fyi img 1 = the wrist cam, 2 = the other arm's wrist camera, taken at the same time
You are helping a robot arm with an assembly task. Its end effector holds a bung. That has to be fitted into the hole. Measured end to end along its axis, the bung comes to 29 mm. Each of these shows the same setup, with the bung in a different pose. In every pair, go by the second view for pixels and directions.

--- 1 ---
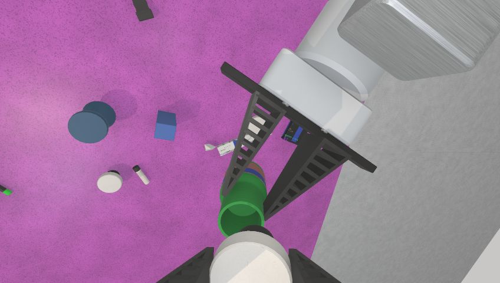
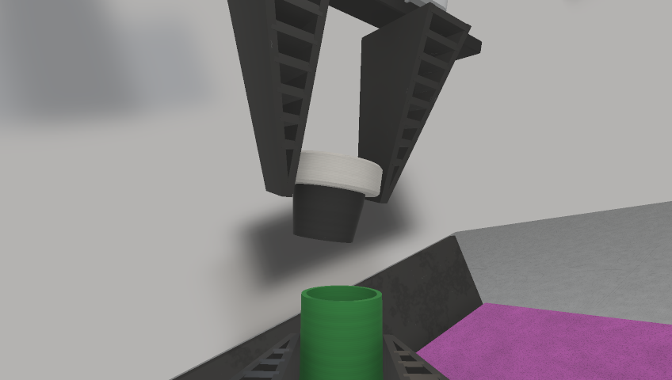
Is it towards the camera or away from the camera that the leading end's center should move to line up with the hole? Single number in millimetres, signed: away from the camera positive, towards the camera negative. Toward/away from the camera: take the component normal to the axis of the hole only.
5.5

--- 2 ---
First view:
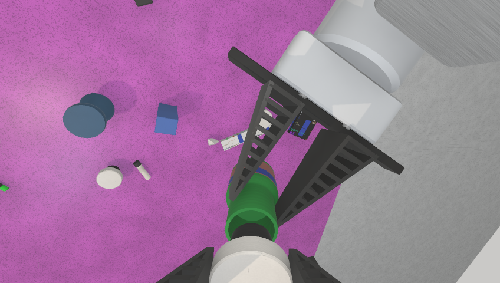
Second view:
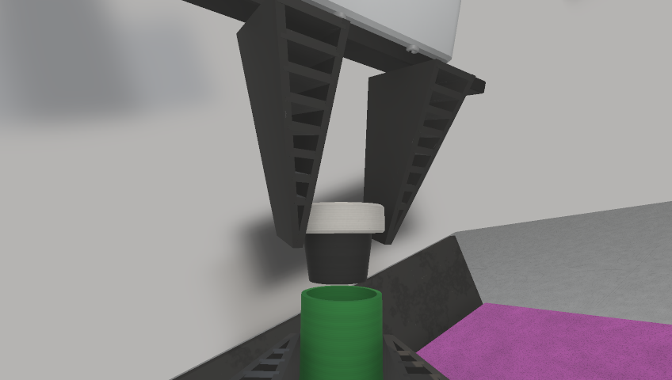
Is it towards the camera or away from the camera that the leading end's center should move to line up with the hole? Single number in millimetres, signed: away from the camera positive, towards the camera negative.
-2.2

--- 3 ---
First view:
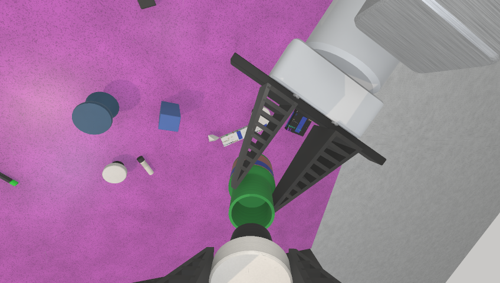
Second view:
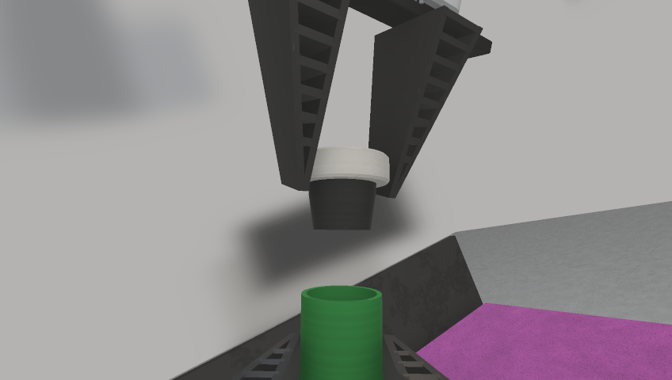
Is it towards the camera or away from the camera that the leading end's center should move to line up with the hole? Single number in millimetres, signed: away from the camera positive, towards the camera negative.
0.0

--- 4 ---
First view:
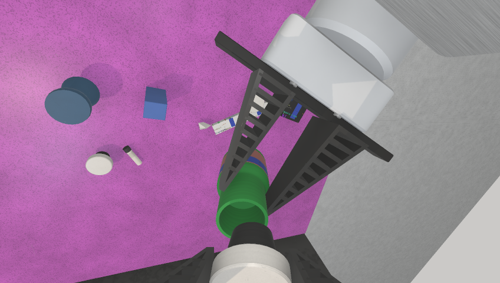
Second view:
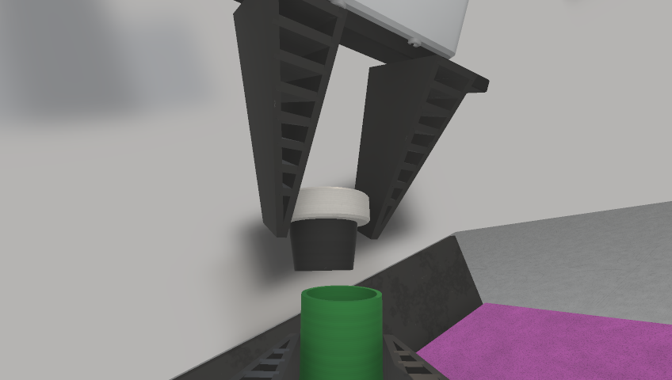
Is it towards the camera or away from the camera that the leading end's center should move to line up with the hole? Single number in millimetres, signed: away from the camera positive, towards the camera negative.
-0.2

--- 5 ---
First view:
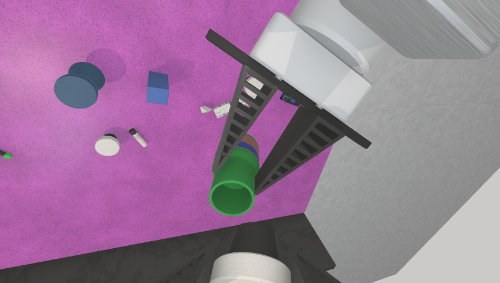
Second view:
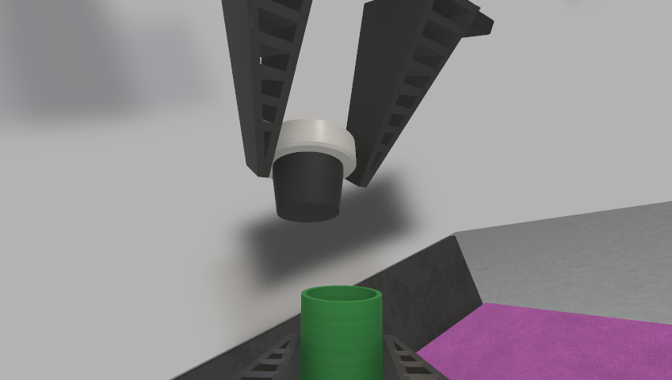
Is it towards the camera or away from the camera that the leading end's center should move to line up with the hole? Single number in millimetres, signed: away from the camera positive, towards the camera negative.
9.5

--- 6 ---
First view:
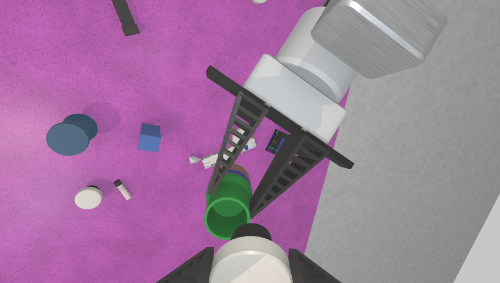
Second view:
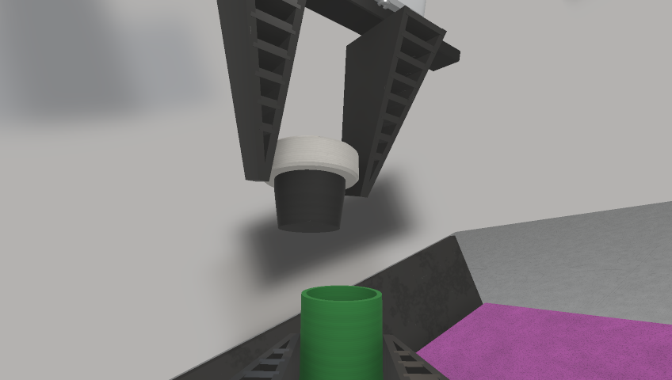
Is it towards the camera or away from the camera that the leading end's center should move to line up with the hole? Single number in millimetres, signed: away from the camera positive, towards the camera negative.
7.7
